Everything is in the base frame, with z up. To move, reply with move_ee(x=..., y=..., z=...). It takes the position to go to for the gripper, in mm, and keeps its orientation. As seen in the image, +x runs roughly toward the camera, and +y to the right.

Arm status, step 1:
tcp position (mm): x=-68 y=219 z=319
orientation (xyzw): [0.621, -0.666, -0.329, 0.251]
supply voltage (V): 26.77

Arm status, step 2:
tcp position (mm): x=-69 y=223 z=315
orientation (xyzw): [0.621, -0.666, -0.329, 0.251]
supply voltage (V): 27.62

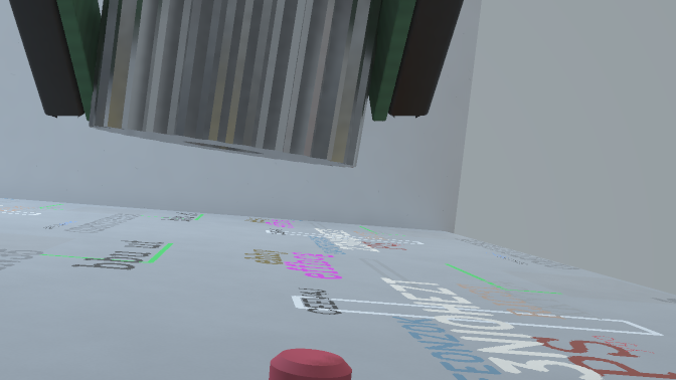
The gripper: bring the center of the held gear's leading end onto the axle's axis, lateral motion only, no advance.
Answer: move_ee(x=-61, y=236, z=315)
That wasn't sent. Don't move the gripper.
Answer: move_ee(x=-69, y=223, z=315)
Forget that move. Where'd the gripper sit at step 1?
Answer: x=-68 y=219 z=319
